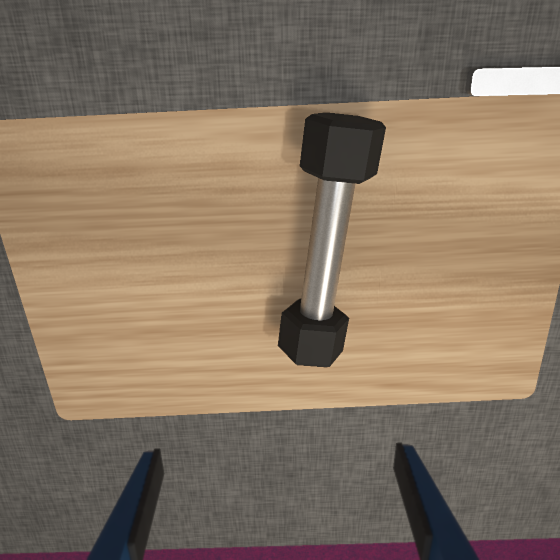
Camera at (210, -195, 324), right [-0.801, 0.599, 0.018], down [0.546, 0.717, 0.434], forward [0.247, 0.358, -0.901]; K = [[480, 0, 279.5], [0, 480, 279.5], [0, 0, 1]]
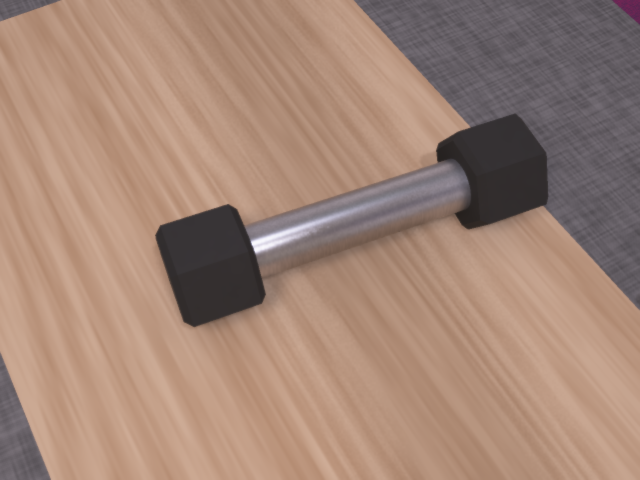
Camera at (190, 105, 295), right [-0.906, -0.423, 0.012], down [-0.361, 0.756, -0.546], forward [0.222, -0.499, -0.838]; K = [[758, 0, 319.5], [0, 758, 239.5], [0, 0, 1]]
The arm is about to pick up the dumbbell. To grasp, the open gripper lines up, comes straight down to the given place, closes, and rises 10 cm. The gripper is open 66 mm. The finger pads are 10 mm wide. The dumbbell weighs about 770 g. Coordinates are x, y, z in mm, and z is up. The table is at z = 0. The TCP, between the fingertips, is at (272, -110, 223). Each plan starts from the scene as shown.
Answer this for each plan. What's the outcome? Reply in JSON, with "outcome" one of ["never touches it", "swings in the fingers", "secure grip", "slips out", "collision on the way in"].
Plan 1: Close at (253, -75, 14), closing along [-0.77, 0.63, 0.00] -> {"outcome": "secure grip"}
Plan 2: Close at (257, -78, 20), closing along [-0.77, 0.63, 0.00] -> {"outcome": "secure grip"}
